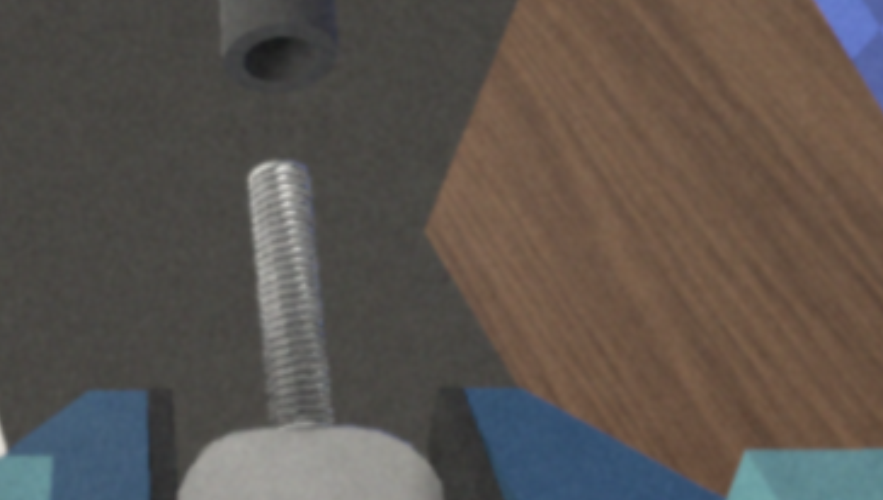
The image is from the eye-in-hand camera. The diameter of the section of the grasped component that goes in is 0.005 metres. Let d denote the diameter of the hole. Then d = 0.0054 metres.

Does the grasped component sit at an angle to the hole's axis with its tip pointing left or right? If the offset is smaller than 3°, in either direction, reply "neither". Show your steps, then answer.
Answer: Tip at [278, 176]
20 mm back along its center line: [300, 407]
If it were straight, that would be at [291, 411]
The difference has a component of 8.3 px right
At about 13.33 px/mm, that's 8.3 / 13.33 = 0.6 mm
Its rear end leans asin(0.6 / 20) = 2° that way, so its tip points left
So: neither
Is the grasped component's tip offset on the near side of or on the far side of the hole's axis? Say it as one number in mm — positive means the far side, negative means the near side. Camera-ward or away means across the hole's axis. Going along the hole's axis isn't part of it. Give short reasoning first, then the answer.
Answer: Tip at [278, 176], hole at [280, 59]
Gap along the axis ≈ 2.4 mm
Pushed straight in, it lands at [277, 150]
Its miss has a component of 89.7 px to the far side
Scale that way ≈ 7.48 px/mm
Offset = 89.7 / 7.48 = 12.0 mm
So: 12.0
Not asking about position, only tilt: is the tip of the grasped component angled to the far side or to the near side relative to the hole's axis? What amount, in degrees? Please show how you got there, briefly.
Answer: If it were straight, the grasped component would be seen about 60° from end-on
It's seen about 58° from end-on
Its rear end leans 60 - 58 = 2° to the near side, so its tip points to the far side
So: 2° to the far side
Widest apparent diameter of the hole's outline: 75 px
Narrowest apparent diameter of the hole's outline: 45 px
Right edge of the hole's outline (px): [318, 56]
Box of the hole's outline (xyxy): [243, 36, 318, 81]
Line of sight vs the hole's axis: 55°
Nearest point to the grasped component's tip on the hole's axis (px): [282, 88]
